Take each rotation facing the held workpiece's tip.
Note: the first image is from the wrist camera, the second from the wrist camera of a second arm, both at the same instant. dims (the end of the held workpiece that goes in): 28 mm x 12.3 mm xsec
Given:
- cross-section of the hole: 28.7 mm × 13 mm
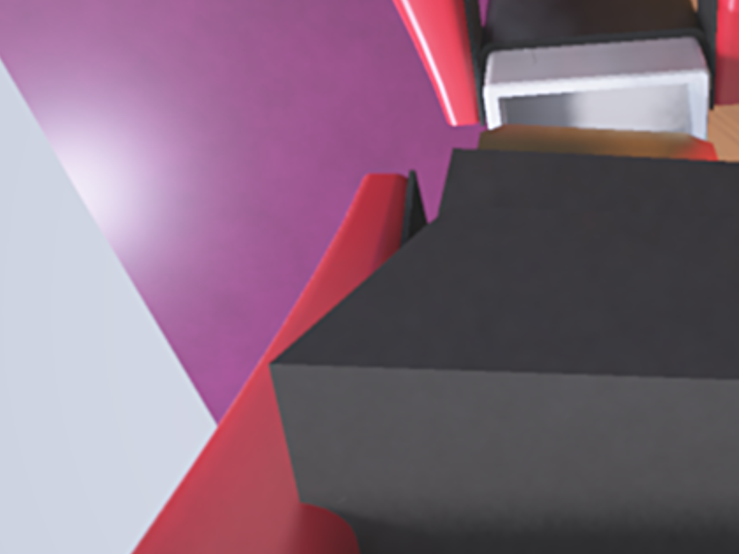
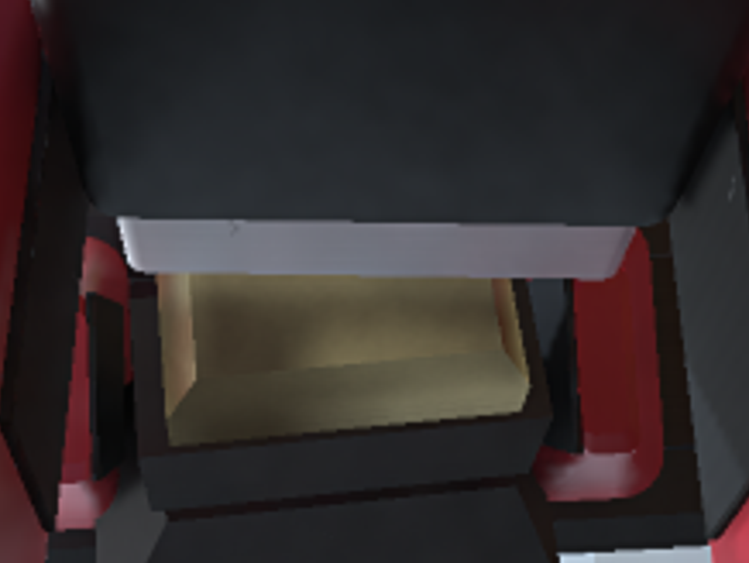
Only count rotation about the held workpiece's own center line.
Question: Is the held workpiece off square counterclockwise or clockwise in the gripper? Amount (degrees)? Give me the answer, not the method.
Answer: Counterclockwise, 2.7°
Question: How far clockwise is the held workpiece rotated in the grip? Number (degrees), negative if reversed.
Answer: -2.7
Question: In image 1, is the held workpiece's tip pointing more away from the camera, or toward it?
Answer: Away
